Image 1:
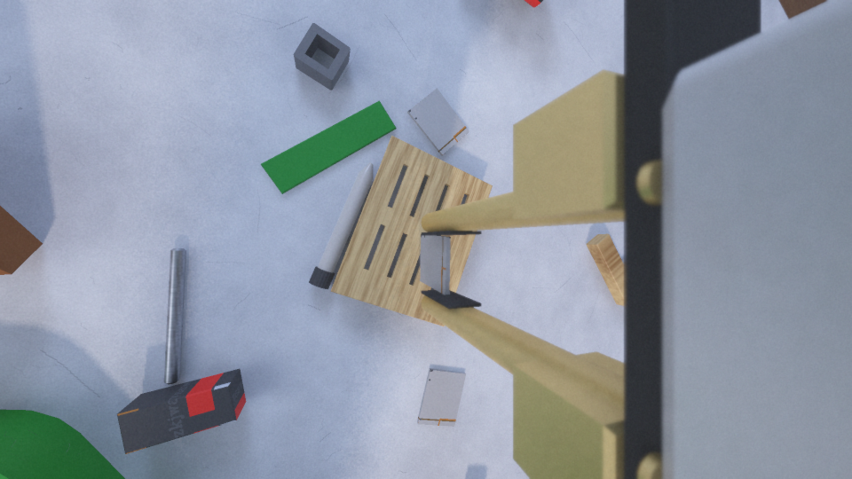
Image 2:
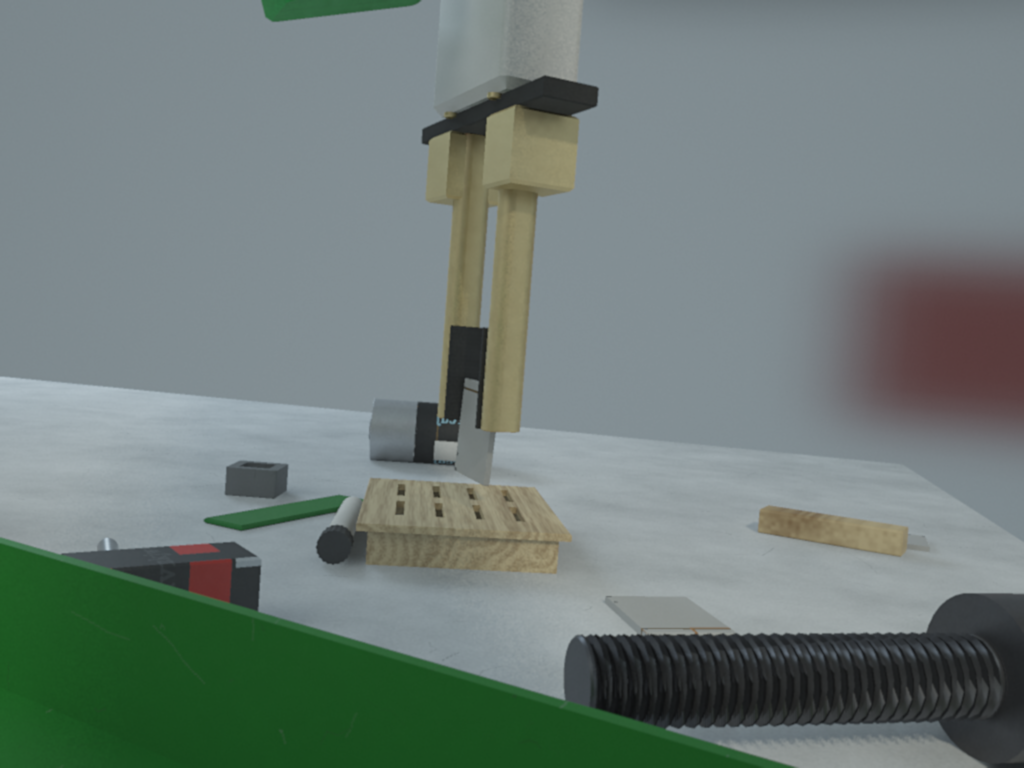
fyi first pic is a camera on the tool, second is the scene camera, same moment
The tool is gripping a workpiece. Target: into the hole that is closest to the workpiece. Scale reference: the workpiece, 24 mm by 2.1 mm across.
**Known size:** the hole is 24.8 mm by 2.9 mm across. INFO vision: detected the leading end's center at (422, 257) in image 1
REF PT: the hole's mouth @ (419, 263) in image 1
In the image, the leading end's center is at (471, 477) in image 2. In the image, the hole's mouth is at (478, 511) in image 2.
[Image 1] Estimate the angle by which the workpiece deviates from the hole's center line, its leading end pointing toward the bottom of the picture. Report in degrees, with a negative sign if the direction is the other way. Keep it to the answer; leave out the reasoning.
-2
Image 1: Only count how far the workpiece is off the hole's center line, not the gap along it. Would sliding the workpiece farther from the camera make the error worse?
No
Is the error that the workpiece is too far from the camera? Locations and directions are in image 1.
No
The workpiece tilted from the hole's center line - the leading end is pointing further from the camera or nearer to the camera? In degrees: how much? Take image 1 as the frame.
2° nearer
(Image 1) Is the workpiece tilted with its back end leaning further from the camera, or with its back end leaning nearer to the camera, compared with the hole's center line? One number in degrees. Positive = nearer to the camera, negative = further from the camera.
-2
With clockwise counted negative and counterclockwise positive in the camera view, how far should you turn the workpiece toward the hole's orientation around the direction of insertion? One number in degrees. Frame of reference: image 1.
-21°
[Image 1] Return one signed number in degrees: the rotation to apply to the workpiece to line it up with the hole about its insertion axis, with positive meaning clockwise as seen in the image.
21
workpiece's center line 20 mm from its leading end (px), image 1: (436, 262)
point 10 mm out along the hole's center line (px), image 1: (424, 264)
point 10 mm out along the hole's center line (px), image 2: (480, 482)
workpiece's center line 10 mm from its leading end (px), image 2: (474, 448)
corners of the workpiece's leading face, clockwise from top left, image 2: (454, 470), (459, 470), (489, 486), (483, 486)
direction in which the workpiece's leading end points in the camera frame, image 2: [-0.12, 0.99, 0.08]
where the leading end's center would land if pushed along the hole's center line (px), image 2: (468, 509)
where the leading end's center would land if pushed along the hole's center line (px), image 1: (416, 256)
